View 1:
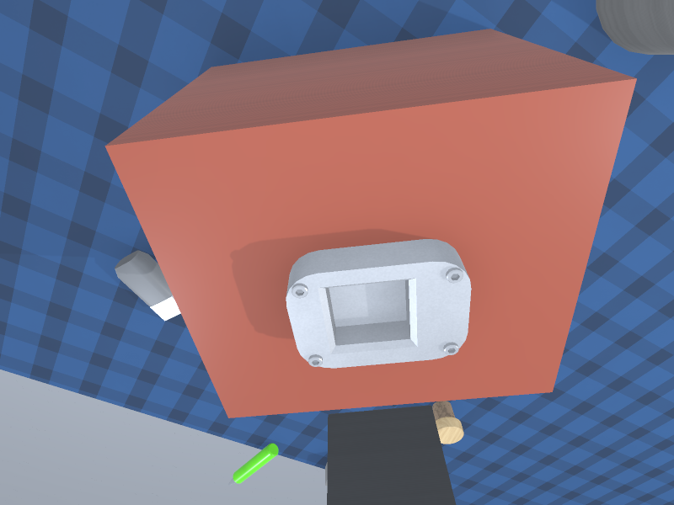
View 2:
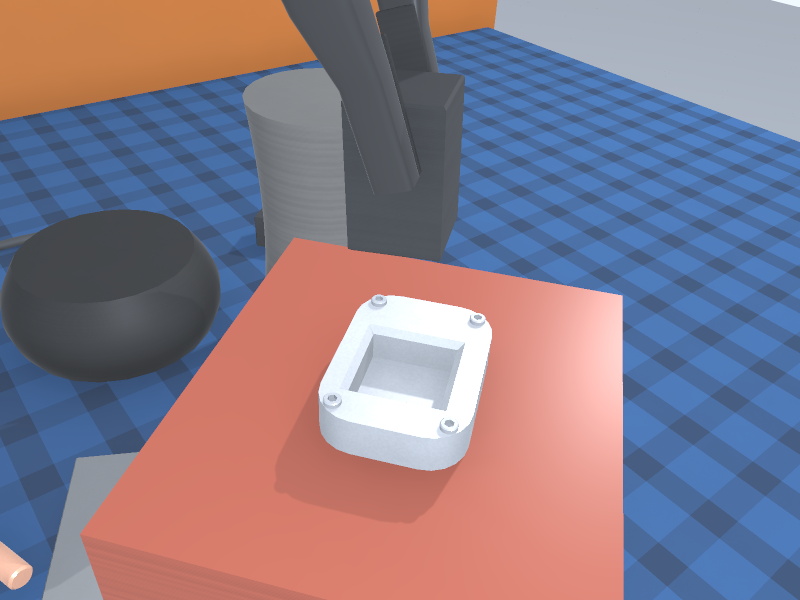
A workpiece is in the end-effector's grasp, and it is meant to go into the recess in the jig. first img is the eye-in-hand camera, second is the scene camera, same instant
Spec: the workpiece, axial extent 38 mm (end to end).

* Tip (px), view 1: (382, 439)
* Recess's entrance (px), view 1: (370, 318)
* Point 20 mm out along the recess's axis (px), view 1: (375, 367)
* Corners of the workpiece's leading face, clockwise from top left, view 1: (331, 413), (428, 405), (428, 462), (342, 469)
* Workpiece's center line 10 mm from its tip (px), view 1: (387, 481)
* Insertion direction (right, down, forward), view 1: [0.00, -0.56, 0.83]
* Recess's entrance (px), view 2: (405, 364)
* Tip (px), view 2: (404, 233)
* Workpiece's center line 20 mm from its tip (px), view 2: (405, 160)
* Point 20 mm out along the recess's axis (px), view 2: (409, 309)
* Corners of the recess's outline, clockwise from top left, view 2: (373, 328), (457, 345), (440, 404), (348, 385)
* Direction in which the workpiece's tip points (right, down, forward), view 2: [0.00, 0.82, 0.58]
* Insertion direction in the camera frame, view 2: [-0.05, 0.80, 0.59]
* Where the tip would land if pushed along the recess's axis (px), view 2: (397, 362)
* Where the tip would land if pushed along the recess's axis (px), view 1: (369, 313)
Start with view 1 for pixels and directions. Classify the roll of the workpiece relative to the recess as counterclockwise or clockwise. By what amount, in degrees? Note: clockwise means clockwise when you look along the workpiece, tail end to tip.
0.0°
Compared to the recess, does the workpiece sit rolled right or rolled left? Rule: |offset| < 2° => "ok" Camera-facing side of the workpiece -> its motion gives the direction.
ok
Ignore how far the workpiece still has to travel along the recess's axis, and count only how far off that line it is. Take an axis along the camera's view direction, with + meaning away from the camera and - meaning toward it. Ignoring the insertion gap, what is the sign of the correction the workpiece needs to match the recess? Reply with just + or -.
+
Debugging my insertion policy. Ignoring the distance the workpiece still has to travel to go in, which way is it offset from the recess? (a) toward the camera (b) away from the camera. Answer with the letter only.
a
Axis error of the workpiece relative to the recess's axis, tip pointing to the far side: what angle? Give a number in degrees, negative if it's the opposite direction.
2.8
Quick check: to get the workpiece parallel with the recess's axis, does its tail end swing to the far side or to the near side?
Far side
